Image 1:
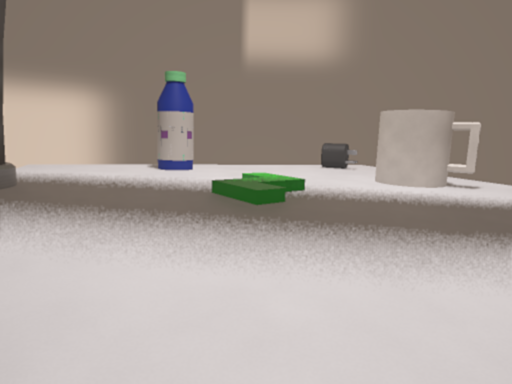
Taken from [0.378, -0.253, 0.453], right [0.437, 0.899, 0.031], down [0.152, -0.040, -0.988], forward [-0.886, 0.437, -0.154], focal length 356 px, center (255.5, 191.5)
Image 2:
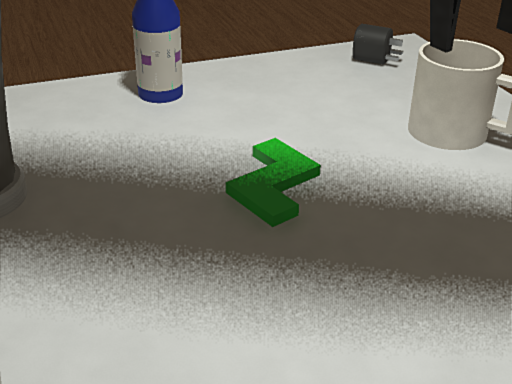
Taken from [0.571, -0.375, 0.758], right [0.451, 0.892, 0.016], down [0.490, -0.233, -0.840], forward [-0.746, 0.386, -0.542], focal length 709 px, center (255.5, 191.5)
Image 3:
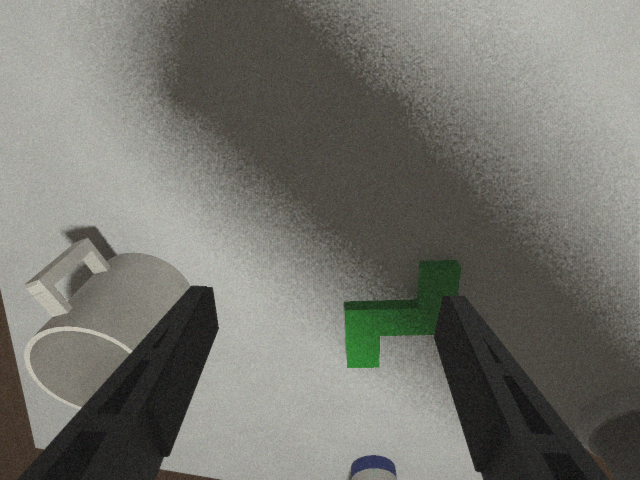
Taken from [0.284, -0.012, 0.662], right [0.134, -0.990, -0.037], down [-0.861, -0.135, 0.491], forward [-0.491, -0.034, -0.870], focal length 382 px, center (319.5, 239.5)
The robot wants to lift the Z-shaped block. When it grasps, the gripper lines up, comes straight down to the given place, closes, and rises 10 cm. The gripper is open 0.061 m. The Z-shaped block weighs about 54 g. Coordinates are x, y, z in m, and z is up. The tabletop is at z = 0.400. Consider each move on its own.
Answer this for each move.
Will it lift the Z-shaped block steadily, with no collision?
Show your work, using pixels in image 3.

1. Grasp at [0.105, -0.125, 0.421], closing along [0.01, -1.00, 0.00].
Open fingertips: [405, 299] and [481, 309]
Their height above the table: 0.021 m
Way in: clear.
Between the pads: nothing. They close 0.009 m short of it.
Answer: No

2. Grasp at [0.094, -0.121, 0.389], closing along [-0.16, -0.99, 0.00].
Open fingertips: [393, 281] and [457, 299]
Their height above the table: -0.011 m
Way in: a finger hits the table at [465, 301].
Answer: No

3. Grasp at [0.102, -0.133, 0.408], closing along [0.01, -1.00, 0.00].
Open fingertips: [411, 293] and [484, 303]
Their height above the table: 0.008 m
Way in: clear.
The fingers overlap it by 0.004 m from their tips.
Width at the pads: 0.031 m
Once gripped, the pads press on it about 5° from head-on.
Weight: about 54 g
Center of mass: [398, 317], 0.038 m horizontally from the middle of where it's gripped
The pads can hold that.
Answer: Yes

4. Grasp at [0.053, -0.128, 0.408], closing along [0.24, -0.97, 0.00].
Open fingertips: [390, 343] and [460, 339]
Their height above the table: 0.008 m
Way in: clear.
Between the pads: nothing. They close 0.004 m to the side of it.
Answer: No

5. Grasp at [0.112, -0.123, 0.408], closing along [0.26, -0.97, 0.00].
Open fingertips: [401, 290] and [478, 284]
Their height above the table: 0.008 m
Way in: clear.
The fingers overlap it by 0.004 m from their tips.
Width at the pads: 0.030 m
Once gripped, the pads press on it head-on.
Weight: about 54 g
Center of mass: [398, 317], 0.044 m horizontally from the middle of where it's gripped
The pads can hold that.
Answer: Yes

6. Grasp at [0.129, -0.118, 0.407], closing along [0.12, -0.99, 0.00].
Open fingertips: [400, 267] and [478, 270]
Their height above the table: 0.007 m
Way in: clear.
The fingers overlap it by 0.005 m from their tips.
Width at the pads: 0.029 m
Once gripped, the pads press on it head-on.
Weight: about 54 g
Center of mass: [398, 317], 0.059 m horizontally from the middle of where it's gripped
The pads can hold that.
Answer: Yes

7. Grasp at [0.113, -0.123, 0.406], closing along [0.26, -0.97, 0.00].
Open fingertips: [400, 288] and [477, 282]
Their height above the table: 0.006 m
Way in: clear.
The fingers overlap it by 0.005 m from their tips.
Width at the pads: 0.030 m
Once gripped, the pads press on it head-on.
Weight: about 54 g
Center of mass: [398, 317], 0.045 m horizontally from the middle of where it's gripped
The pads can hold that.
Answer: Yes

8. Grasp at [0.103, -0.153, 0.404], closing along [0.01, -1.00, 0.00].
Open fingertips: [435, 293] and [506, 303]
Their height above the table: 0.004 m
Way in: a finger hits the Z-shaped block at [433, 306].
Answer: No
